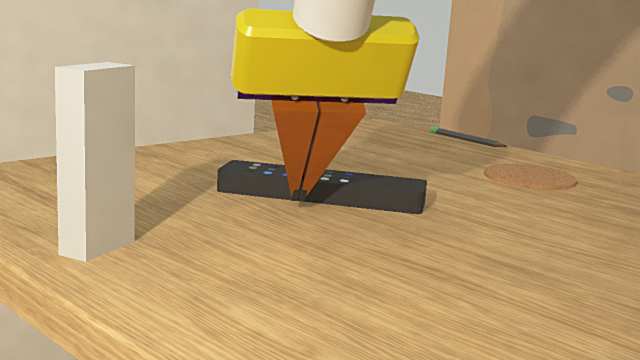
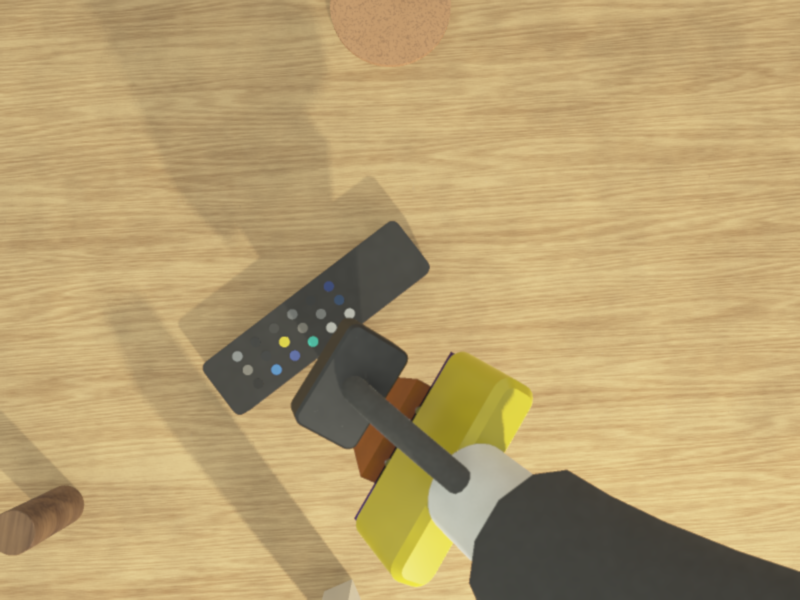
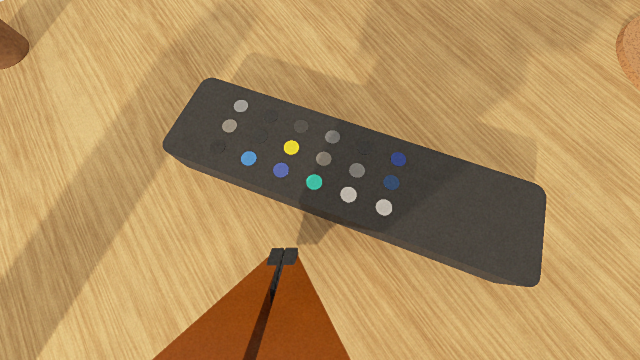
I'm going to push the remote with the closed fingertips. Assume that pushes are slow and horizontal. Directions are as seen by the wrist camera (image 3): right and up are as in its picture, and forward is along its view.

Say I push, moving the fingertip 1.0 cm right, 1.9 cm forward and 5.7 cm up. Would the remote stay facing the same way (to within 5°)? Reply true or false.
false

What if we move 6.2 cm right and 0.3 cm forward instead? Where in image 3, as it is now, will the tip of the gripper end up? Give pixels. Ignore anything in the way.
[431, 261]

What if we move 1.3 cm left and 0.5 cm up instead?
[254, 251]

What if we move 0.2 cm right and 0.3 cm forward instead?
[290, 261]

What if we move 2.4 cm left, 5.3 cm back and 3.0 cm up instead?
[128, 204]

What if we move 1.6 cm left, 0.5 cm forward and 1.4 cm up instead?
[250, 227]

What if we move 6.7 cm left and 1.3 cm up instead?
[126, 233]
